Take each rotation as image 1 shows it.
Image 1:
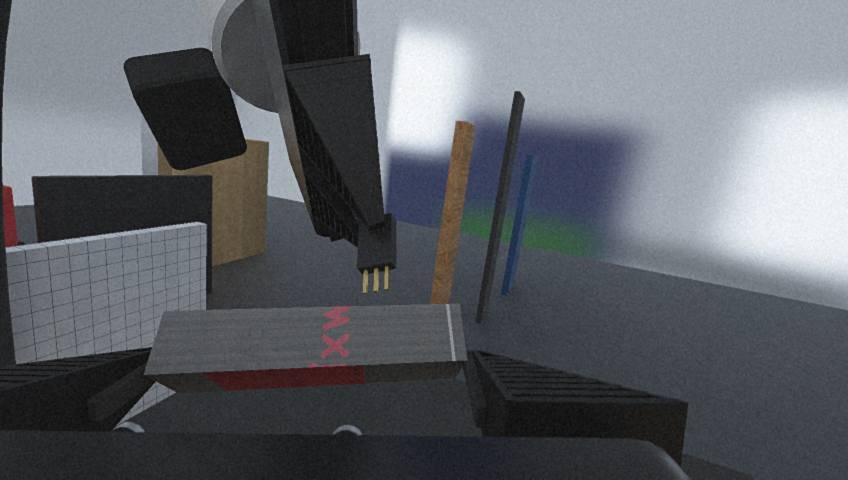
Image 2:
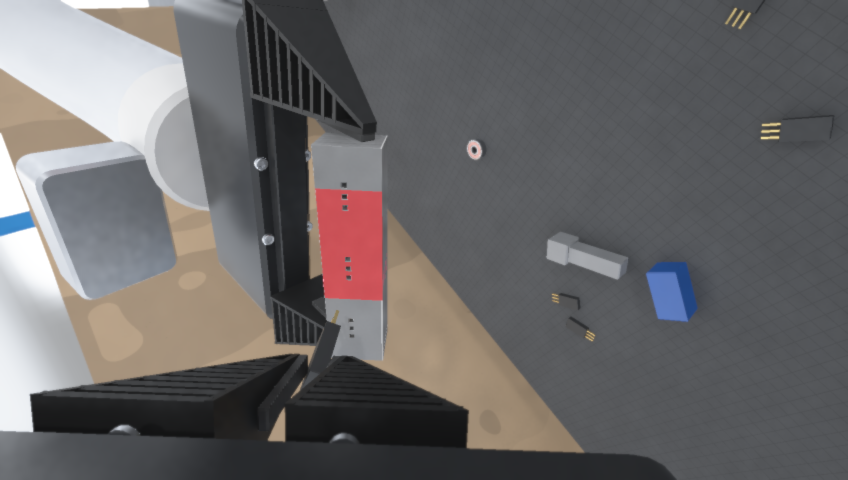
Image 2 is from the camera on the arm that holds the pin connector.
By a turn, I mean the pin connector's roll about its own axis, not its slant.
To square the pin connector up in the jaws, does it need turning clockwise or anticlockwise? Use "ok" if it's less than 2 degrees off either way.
clockwise
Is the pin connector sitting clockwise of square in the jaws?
no
